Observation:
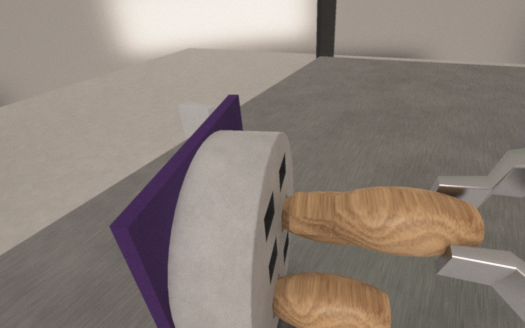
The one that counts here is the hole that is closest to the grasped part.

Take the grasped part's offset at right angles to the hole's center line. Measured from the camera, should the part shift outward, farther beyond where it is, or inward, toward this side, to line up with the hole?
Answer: Inward
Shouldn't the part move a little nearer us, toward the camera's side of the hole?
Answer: Yes
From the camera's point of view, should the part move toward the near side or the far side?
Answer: Toward the near side.
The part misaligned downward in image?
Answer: No
